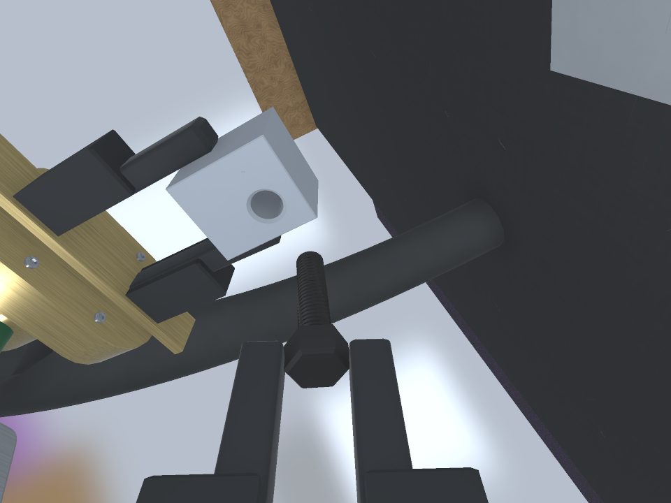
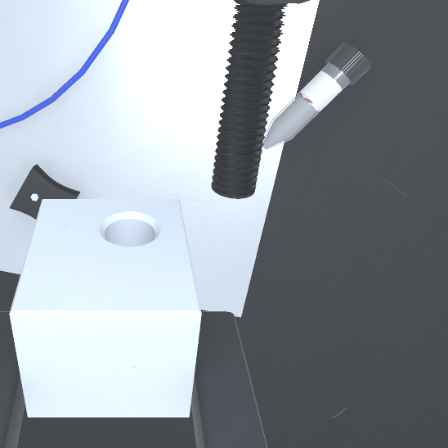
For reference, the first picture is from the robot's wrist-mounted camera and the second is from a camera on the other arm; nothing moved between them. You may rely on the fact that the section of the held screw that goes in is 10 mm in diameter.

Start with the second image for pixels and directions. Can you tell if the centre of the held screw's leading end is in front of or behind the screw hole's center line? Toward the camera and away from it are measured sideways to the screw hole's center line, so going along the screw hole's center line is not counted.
behind

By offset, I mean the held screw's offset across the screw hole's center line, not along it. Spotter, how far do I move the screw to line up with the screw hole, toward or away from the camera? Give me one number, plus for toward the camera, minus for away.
+7 mm

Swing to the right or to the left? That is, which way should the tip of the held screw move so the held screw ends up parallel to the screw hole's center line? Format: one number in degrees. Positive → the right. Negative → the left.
+1

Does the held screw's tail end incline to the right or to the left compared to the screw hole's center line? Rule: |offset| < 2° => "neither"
neither

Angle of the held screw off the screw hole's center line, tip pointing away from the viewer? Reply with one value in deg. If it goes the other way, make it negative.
-4

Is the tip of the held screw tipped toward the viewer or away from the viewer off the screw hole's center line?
toward
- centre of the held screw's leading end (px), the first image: (309, 261)
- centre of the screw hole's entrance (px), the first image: (266, 206)
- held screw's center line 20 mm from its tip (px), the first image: (312, 299)
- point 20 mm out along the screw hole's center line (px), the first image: (259, 238)
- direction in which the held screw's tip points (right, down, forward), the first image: [-0.10, -0.57, 0.81]
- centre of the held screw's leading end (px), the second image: (232, 189)
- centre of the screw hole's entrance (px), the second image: (129, 228)
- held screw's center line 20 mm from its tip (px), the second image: (246, 101)
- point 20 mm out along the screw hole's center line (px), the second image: (130, 146)
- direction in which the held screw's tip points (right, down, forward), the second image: [-0.03, 0.88, 0.47]
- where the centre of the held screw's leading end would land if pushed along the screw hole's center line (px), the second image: (228, 217)
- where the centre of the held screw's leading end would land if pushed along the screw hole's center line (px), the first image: (310, 249)
